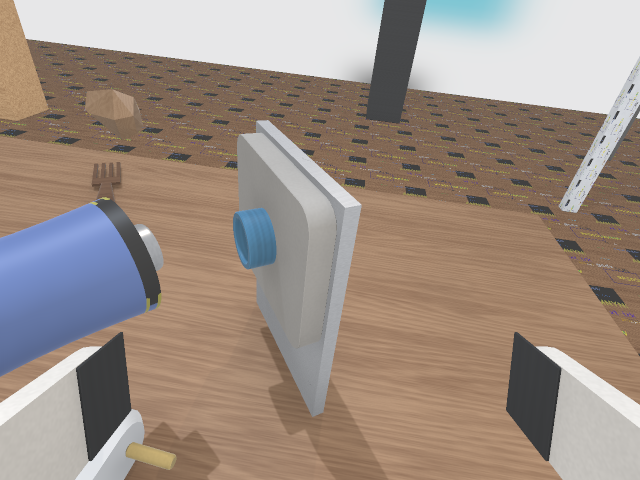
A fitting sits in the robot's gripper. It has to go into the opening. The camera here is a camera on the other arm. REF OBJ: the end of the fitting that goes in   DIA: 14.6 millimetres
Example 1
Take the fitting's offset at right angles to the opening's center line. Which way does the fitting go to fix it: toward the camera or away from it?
Away from the camera, 3.0 mm.
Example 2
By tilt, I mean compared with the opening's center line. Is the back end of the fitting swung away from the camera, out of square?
No
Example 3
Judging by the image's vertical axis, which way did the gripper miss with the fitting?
Up
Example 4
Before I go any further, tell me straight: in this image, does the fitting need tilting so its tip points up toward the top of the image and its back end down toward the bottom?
No
